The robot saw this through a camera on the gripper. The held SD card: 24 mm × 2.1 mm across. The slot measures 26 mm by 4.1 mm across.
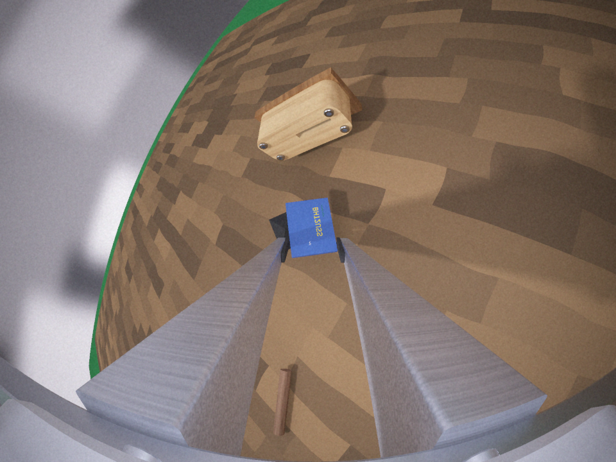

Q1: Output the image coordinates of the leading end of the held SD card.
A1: (306, 200)

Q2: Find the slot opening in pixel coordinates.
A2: (314, 128)

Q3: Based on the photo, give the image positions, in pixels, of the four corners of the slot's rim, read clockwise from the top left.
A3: (295, 134), (329, 118), (333, 122), (299, 137)

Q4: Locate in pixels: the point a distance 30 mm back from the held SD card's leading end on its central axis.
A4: (314, 251)

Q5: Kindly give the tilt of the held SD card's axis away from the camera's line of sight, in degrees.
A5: 61°

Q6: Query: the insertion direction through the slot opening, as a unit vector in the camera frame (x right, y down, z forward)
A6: [0.03, -0.94, 0.34]

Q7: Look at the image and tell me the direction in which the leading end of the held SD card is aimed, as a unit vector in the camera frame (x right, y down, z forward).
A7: [-0.14, -0.92, 0.38]

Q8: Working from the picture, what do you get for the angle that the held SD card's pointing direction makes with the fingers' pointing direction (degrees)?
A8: 54°

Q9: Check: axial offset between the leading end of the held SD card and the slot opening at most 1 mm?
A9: No

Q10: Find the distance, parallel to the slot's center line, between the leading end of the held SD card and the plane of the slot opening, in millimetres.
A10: 44 mm

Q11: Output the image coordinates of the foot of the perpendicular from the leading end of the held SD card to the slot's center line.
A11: (312, 190)

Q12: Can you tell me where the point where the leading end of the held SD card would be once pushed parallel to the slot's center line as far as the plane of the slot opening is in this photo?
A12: (308, 140)

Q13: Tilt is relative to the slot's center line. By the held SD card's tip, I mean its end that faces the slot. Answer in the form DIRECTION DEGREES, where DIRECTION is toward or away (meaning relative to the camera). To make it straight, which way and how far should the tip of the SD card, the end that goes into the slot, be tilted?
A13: toward 3

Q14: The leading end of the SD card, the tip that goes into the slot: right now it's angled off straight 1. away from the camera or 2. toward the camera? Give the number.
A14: 1

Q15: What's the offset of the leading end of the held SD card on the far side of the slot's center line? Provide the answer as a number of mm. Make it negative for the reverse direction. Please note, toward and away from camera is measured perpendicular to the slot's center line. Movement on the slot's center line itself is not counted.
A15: 12

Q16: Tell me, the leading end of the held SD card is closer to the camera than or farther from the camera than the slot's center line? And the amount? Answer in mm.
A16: Farther, 12 mm

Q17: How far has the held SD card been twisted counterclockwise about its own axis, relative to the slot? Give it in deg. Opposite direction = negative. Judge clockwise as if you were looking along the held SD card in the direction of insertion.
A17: -37

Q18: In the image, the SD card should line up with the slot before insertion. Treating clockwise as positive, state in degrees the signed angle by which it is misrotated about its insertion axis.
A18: +37°
